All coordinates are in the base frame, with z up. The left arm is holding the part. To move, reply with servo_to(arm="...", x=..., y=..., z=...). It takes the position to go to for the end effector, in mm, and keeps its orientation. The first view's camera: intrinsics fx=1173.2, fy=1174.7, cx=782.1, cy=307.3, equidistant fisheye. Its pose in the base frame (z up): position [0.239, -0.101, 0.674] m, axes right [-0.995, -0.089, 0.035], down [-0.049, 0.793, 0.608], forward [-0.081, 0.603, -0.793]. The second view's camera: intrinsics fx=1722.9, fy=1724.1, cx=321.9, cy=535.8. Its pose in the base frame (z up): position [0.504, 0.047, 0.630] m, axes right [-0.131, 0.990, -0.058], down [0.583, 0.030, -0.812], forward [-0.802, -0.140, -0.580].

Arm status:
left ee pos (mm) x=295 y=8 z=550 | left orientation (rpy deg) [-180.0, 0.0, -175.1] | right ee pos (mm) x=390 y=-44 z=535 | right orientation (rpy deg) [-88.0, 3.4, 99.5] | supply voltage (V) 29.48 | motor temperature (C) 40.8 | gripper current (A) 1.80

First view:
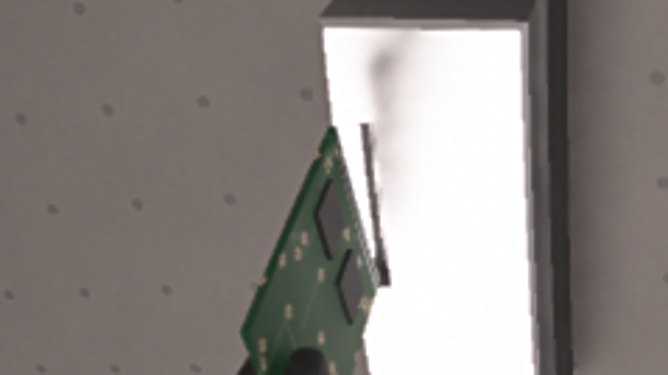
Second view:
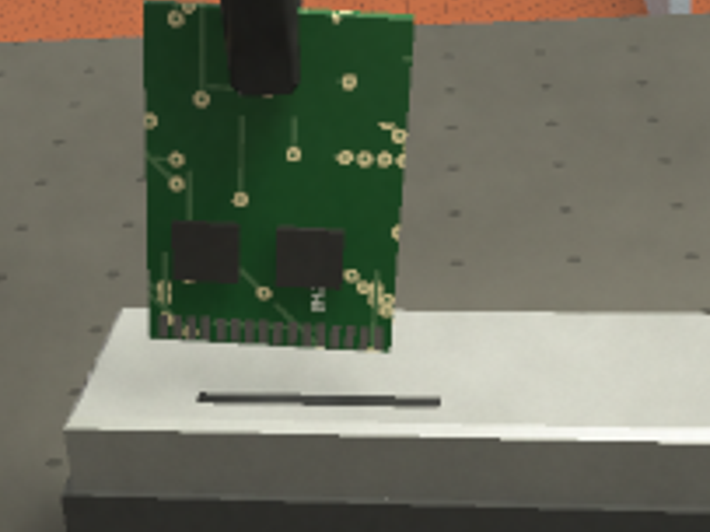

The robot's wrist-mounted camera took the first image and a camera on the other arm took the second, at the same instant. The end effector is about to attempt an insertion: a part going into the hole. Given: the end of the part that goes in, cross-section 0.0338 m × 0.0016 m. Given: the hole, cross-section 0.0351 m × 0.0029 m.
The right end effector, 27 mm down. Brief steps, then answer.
Now at x=390 y=-44 z=535
Move by x=0 y=0 z=-27
x: 390 + 0 = 390
y: -44 + 0 = -44
z: 535 - 27 = 508
Final answer: servo_to(arm="right", x=390, y=-44, z=508)

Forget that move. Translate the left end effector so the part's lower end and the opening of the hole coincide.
servo_to(arm="left", x=295, y=14, z=541)

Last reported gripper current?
1.80 A
